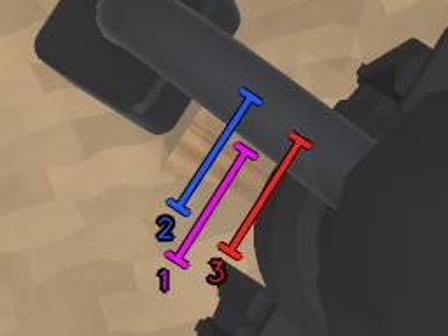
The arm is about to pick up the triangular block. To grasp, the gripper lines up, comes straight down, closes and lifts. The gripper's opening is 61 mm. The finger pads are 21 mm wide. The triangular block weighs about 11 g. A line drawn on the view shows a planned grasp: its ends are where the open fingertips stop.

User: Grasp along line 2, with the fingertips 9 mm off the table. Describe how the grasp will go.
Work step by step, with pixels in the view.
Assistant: Open fingertips: [178, 207] and [250, 96]
Way in: clear.
The fingers overlap it by 8 mm from their tips.
Width at the pads: 35 mm
Once gripped, the pads press on it about 20° from head-on.
Weight: about 11 g
Center of mass: [215, 154], 2 mm horizontally from the middle of where it's gripped
The pads can hold that.
Answer: It's held firmly, and lifts cleanly.
